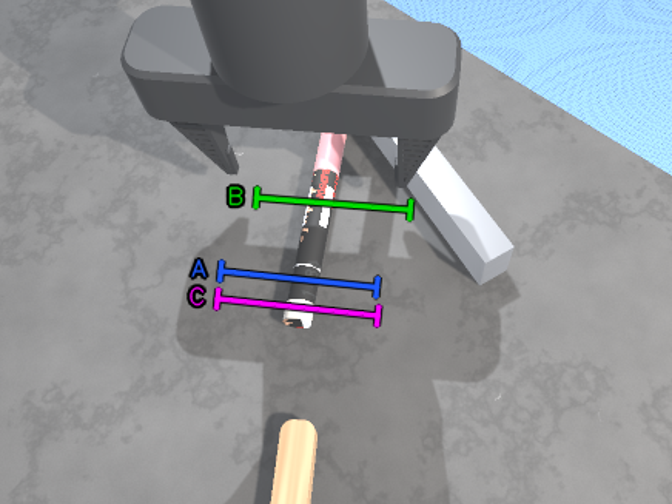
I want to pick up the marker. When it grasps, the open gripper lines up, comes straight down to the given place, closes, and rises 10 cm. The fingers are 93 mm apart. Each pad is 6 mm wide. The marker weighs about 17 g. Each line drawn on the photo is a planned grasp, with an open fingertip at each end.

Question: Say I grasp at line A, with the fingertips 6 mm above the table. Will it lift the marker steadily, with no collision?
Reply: Yes.
